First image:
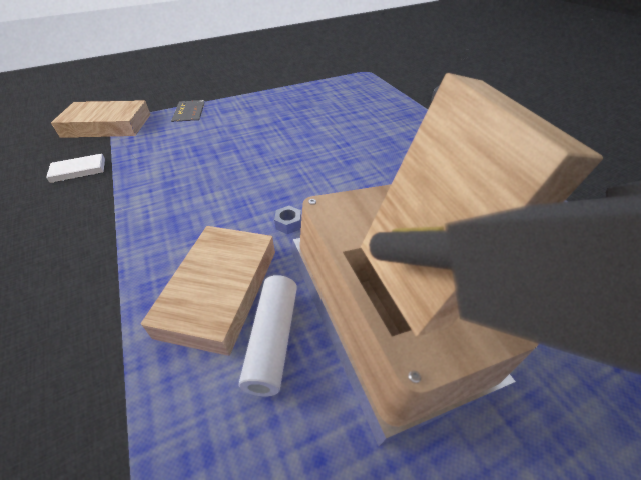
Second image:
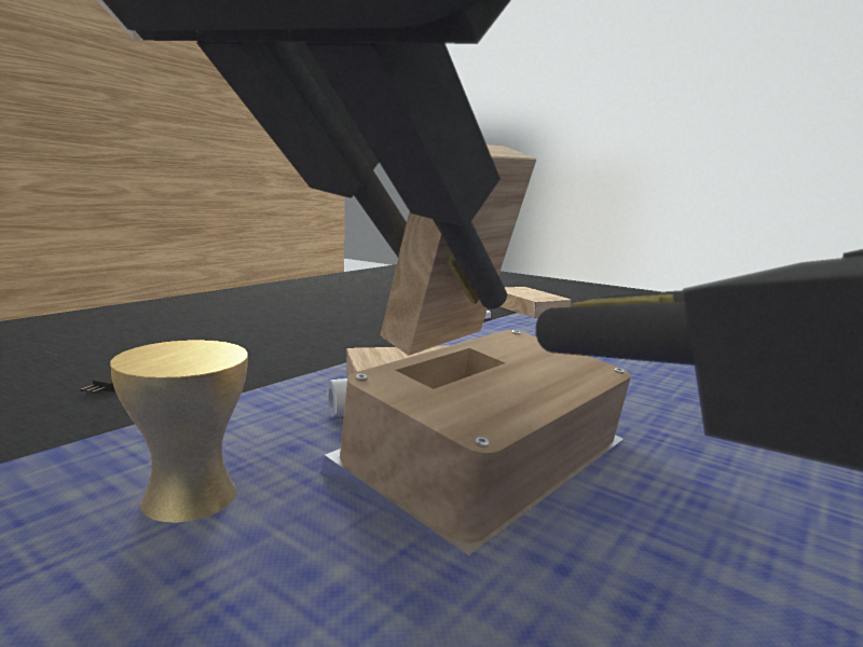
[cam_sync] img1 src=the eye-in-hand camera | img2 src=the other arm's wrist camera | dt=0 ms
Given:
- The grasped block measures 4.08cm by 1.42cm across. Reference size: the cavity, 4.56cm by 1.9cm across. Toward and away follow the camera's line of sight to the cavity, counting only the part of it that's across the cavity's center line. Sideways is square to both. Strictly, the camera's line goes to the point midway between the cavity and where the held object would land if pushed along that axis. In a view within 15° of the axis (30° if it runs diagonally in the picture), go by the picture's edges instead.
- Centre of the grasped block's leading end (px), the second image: (432, 334)

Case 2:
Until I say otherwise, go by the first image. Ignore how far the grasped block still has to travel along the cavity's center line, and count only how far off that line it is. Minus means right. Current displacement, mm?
-6 mm

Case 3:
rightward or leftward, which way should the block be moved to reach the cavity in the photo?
leftward
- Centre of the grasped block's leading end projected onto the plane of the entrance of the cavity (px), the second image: (427, 369)
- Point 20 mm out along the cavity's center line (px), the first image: (395, 251)
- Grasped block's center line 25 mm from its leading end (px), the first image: (433, 236)

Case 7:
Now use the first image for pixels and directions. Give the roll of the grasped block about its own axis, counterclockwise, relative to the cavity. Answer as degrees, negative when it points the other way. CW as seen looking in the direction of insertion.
+1

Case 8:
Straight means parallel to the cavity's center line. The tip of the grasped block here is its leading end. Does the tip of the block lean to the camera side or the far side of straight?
It leans to the camera side, by 6°.
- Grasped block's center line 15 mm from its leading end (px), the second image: (443, 297)
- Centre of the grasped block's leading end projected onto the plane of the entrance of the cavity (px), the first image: (391, 308)
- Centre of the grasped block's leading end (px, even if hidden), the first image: (400, 285)
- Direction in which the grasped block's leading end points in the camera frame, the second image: [-0.24, 0.86, 0.44]
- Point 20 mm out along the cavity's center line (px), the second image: (461, 317)

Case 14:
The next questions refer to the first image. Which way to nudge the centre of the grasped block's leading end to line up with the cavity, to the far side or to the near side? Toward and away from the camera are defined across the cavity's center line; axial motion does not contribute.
Far side

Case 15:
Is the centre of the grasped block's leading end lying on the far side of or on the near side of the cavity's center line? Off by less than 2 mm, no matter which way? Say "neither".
Near side
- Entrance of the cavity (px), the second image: (453, 366)
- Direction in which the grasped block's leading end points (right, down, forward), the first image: [-0.28, 0.72, 0.63]

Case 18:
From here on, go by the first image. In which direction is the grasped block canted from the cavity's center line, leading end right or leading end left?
Left

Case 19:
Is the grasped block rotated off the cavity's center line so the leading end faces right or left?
Left
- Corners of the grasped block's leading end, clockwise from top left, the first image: (361, 248), (388, 245), (445, 328), (415, 336)
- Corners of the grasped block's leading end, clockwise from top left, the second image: (381, 336), (453, 315), (478, 331), (408, 355)
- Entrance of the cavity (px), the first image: (384, 284)
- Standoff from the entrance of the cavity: 14 mm

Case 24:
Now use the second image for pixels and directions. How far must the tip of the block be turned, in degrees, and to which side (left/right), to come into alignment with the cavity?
7 degrees, right

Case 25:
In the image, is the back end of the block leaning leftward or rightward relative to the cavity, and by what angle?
Rightward, 7°
